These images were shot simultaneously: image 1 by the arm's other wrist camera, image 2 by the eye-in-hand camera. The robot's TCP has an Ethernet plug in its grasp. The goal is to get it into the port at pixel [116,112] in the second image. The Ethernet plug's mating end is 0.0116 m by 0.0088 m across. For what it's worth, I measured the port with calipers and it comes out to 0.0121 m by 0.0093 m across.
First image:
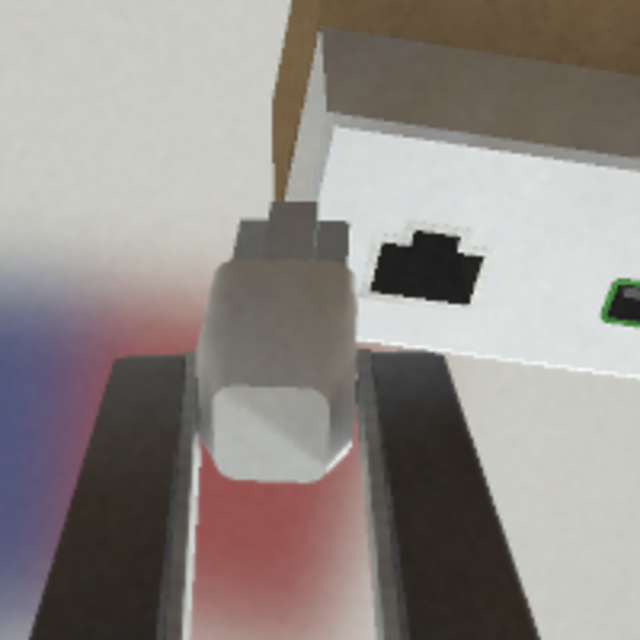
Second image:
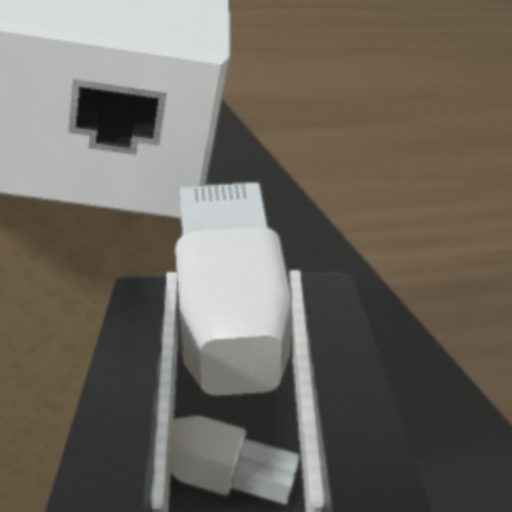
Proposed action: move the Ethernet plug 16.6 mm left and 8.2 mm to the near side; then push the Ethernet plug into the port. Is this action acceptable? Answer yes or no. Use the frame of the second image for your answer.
No. Tilt the Ethernet plug's rear end 5.0° left and 3.6° to the near side, pivoting on its tip. Roll it 10.6° clockwise, as seen from its rear end. Then make that move, and slide it straight in.
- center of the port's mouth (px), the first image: x=426, y=274
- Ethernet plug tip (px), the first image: x=295, y=246
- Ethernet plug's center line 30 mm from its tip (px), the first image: x=274, y=409
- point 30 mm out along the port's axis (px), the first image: x=455, y=443
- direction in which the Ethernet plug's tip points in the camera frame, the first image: [0.10, -0.53, 0.84]
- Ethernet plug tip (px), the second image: x=219, y=202
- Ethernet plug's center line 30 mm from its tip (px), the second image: x=237, y=343
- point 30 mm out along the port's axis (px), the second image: x=96, y=222
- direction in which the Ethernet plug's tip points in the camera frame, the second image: [-0.07, -0.64, 0.76]
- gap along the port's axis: 9.6 mm
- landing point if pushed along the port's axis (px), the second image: x=219, y=169
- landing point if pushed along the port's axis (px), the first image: x=293, y=200
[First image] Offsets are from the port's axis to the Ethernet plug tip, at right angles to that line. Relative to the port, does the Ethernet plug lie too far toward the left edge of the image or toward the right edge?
It lies too far toward the left edge.
